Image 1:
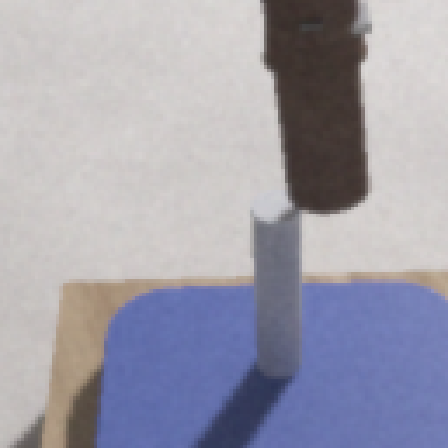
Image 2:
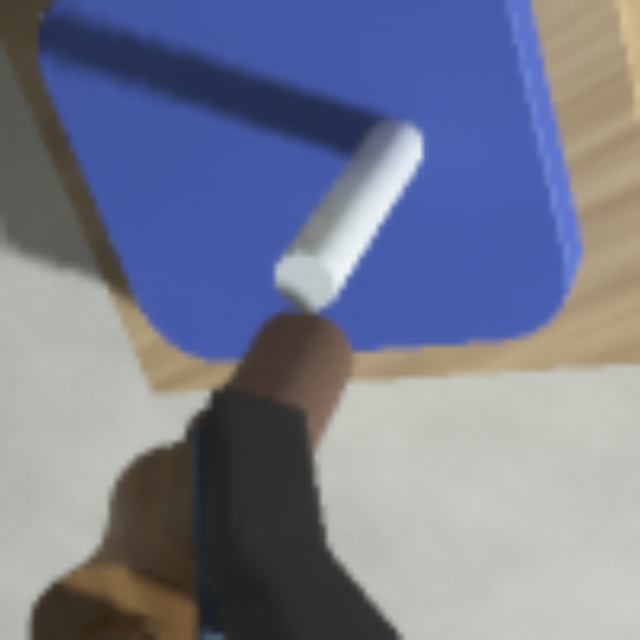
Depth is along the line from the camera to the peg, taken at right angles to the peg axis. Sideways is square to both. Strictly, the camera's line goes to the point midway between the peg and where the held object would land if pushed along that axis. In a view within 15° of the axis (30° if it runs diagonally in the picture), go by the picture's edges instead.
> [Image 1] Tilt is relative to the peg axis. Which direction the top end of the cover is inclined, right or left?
It is inclined to the left.
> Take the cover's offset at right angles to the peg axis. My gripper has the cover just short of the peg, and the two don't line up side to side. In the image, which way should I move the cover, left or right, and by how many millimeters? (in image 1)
Left, 8.4 mm
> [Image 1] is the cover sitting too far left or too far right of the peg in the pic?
too far right
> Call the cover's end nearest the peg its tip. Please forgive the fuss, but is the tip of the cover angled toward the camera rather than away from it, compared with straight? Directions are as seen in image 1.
Yes
